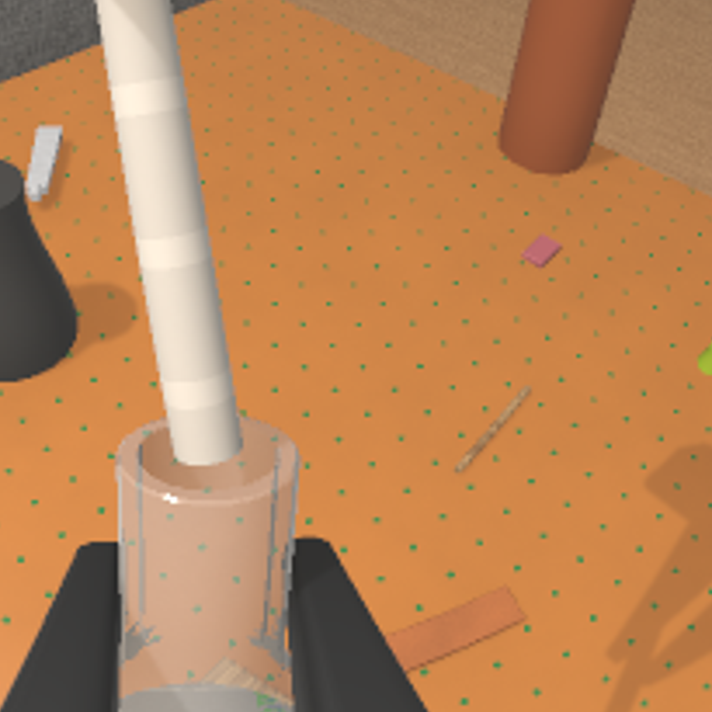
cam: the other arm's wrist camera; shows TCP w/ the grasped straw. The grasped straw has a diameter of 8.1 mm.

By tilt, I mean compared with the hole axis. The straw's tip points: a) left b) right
b
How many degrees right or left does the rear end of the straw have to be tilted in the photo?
9.6° right.
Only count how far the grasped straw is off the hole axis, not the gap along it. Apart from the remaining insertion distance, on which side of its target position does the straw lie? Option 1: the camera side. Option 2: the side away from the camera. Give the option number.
1
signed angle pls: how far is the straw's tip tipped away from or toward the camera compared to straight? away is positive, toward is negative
-4.1°
